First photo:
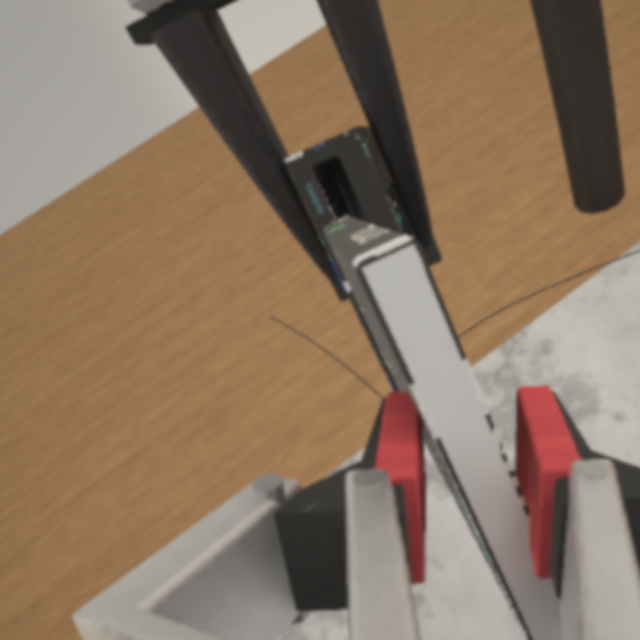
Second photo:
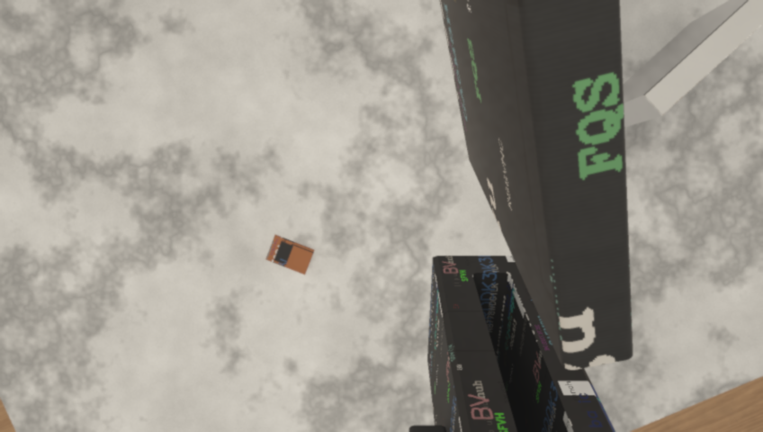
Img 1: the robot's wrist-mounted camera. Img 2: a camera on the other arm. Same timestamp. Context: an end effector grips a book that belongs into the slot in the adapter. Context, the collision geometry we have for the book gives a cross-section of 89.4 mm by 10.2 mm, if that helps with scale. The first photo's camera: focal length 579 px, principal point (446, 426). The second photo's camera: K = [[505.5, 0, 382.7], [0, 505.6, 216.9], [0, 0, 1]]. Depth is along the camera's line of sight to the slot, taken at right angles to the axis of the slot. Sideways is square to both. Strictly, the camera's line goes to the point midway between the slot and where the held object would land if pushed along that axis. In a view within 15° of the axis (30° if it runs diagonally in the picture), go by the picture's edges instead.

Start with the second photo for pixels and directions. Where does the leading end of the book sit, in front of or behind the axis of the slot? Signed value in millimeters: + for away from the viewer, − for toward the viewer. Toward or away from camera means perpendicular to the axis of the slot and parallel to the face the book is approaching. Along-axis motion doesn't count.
17.3
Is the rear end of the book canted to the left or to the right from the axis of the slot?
left
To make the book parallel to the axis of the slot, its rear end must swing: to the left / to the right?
right
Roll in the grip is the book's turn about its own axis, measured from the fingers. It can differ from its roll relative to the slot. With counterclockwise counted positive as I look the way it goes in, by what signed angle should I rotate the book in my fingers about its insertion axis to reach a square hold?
-20°
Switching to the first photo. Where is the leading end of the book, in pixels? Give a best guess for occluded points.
(390, 340)
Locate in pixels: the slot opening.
(376, 275)
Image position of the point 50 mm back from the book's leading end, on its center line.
(416, 378)
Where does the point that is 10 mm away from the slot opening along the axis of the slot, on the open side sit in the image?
(373, 281)
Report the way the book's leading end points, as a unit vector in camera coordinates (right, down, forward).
[-0.23, -0.35, 0.91]
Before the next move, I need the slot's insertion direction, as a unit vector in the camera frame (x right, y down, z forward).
[0.00, -0.45, 0.89]
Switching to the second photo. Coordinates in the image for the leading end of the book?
(522, 223)
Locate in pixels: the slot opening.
(529, 386)
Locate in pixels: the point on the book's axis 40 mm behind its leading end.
(496, 40)
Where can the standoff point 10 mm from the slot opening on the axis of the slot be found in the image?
(536, 351)
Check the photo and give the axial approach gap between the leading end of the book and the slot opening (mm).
30.1 mm
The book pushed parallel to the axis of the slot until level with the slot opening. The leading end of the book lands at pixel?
(507, 330)
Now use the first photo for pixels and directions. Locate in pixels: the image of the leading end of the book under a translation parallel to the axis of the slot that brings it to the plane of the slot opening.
(396, 317)
